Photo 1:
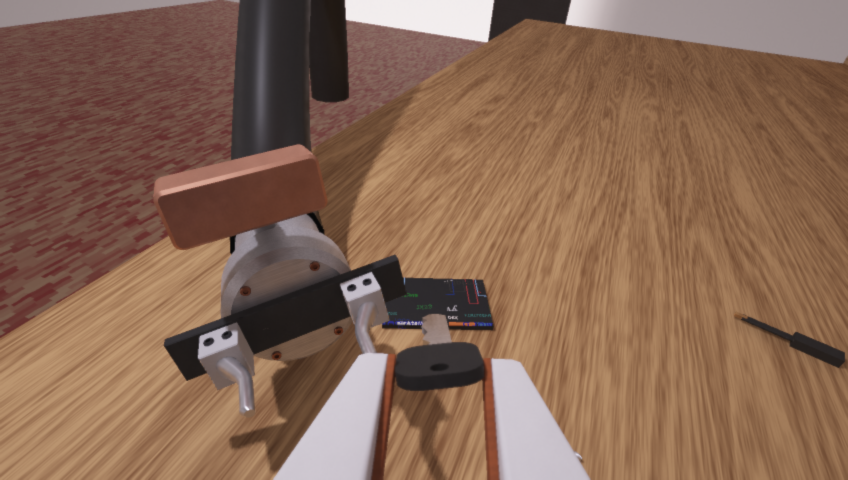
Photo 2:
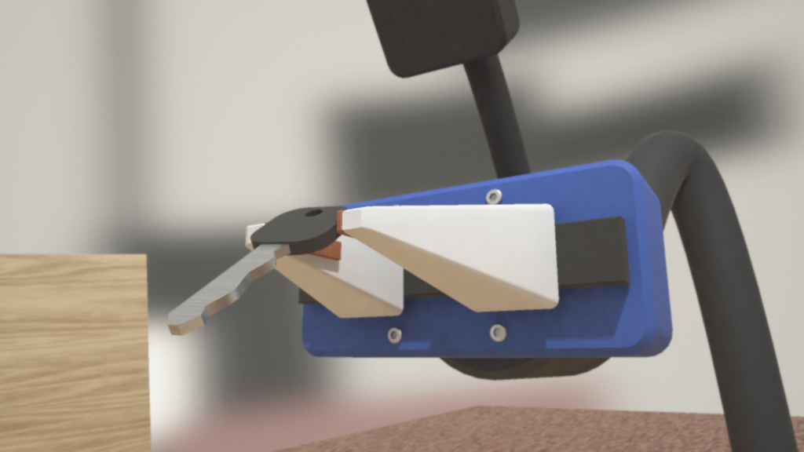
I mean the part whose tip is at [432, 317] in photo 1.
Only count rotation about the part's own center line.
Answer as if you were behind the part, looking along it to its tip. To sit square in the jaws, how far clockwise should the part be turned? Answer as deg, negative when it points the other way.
7
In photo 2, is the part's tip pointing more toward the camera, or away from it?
toward
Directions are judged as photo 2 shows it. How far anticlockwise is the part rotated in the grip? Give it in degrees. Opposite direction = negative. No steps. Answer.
-7
